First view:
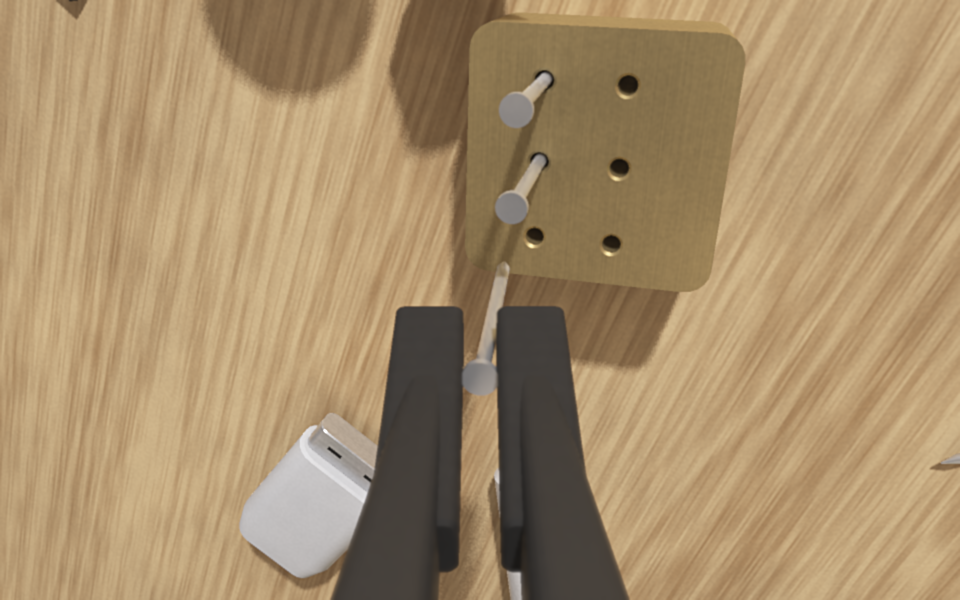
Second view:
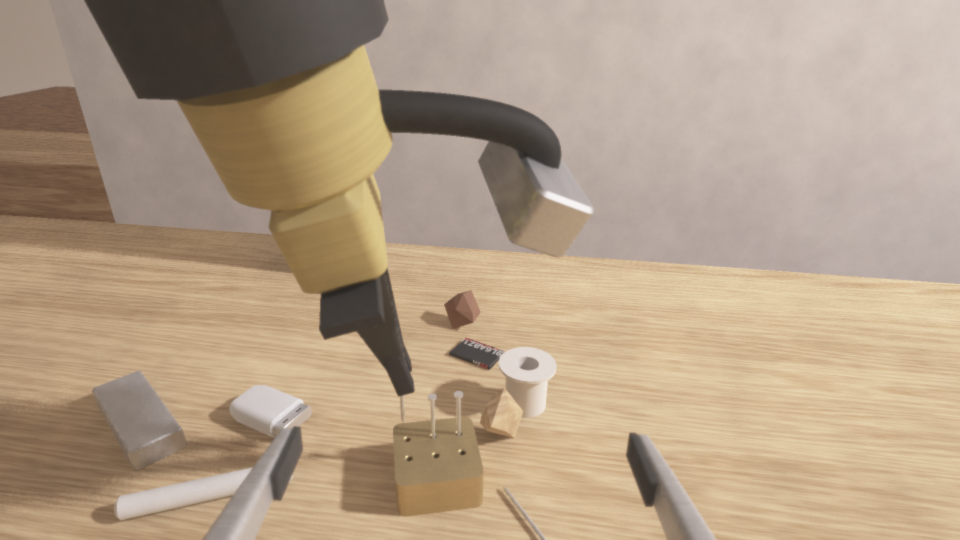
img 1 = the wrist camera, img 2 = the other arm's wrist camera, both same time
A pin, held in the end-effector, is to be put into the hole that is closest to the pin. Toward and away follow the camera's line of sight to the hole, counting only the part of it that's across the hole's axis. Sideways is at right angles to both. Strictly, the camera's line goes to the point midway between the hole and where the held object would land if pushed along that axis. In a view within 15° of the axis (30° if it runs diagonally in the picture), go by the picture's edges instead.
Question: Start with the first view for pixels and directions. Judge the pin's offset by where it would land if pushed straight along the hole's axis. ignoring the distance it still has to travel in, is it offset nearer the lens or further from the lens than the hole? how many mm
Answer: further from the lens, 3 mm
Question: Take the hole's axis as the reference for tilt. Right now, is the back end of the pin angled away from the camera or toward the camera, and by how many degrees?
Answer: Toward the camera, 3.0 degrees
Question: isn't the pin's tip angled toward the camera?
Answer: no
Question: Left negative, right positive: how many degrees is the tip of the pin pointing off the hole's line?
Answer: -5.6°
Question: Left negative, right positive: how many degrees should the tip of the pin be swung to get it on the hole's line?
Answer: 5.6°
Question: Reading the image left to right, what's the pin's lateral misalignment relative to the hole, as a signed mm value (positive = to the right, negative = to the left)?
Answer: -3 mm
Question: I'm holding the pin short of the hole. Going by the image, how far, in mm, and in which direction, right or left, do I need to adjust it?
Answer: 3 mm, right
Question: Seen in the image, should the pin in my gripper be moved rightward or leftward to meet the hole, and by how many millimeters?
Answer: Rightward, 3 mm
